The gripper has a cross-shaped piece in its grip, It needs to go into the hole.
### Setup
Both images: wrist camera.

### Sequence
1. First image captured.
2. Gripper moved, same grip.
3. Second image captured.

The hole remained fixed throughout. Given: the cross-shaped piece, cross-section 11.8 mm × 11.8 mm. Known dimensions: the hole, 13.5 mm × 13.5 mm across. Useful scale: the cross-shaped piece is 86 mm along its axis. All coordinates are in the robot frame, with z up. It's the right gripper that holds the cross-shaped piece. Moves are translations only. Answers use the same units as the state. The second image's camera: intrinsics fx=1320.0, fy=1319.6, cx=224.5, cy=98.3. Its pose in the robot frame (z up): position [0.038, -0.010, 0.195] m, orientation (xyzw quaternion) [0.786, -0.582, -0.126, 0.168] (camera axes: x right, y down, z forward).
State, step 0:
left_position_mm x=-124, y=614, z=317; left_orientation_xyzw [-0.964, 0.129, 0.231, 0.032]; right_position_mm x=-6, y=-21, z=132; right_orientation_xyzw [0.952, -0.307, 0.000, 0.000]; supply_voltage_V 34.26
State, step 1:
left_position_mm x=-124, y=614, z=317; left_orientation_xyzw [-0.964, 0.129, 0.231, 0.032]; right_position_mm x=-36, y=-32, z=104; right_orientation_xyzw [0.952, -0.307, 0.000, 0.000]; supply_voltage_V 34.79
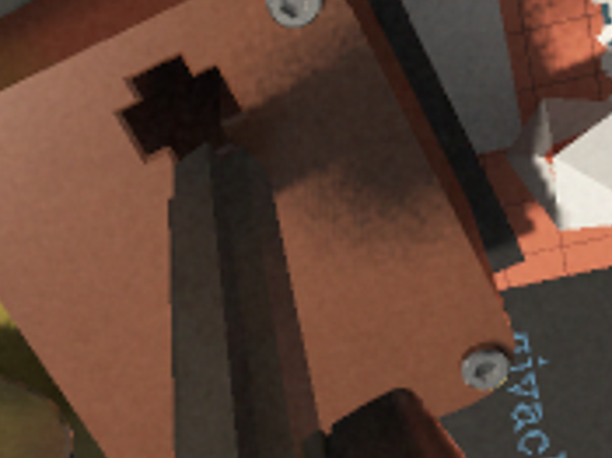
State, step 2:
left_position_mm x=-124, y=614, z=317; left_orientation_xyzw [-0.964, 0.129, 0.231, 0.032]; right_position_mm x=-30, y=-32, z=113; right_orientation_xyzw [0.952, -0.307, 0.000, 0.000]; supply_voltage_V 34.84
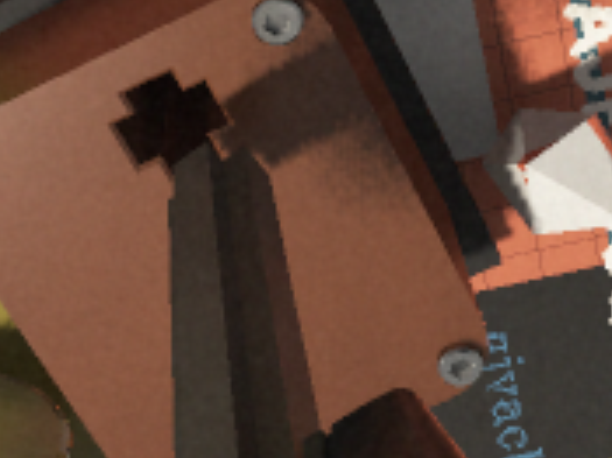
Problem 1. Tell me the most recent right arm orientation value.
[0.952, -0.307, 0.000, 0.000]
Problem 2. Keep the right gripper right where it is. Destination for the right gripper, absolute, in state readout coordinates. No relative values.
x=-30, y=-32, z=113
